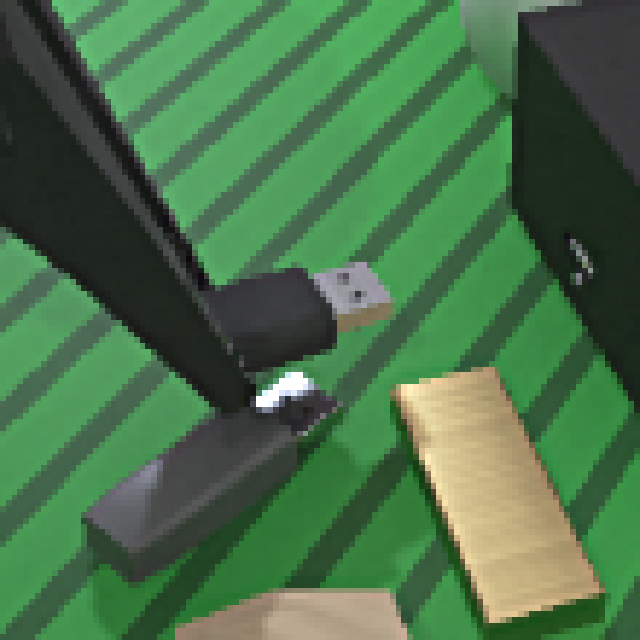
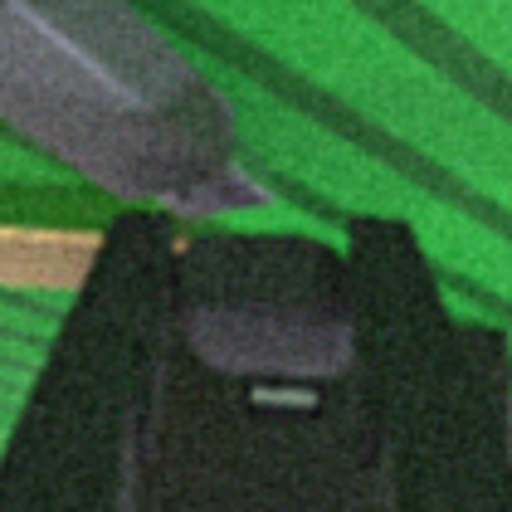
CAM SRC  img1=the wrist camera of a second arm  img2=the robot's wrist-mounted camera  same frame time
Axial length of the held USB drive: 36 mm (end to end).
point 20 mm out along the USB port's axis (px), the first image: [479, 280]
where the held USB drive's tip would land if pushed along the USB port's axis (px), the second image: [282, 426]
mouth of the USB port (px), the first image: [578, 256]
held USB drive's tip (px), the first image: [378, 288]
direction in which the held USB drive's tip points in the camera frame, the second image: [0.18, 0.38, 0.91]
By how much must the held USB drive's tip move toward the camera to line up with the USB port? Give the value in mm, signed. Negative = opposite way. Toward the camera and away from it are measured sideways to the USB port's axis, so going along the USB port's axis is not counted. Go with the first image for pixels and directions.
-2.7
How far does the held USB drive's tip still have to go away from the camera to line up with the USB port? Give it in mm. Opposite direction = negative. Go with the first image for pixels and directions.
+2.7
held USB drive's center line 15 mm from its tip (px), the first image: [301, 310]
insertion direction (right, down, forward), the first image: [0.93, -0.20, 0.32]
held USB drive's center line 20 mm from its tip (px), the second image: [269, 311]
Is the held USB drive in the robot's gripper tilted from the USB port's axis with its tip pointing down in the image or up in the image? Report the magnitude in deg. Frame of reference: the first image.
up, 3 degrees
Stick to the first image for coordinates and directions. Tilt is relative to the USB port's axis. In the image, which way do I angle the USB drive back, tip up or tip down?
Tip down
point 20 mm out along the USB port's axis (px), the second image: [288, 366]
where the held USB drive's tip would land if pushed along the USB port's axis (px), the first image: [580, 241]
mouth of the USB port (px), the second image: [284, 401]
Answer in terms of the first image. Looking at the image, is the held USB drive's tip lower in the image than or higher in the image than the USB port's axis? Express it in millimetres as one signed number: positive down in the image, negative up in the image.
-2.7
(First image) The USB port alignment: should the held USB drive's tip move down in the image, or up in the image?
down
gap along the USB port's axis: 39.4 mm
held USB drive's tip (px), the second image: [290, 354]
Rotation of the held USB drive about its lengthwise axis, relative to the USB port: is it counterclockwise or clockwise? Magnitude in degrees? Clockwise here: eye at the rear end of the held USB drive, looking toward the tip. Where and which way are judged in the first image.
counterclockwise, 2 degrees
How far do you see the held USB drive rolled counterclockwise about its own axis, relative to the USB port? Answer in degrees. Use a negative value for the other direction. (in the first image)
+2
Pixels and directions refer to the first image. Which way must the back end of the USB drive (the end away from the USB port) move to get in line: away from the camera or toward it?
Away from the camera
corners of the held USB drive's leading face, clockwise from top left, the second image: [242, 336], [340, 335], [340, 372], [241, 372]
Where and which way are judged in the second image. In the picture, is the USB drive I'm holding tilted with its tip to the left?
No
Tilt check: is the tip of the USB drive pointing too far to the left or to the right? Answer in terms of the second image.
right
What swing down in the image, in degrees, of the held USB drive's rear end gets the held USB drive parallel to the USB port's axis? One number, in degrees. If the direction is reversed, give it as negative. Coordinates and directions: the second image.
-3
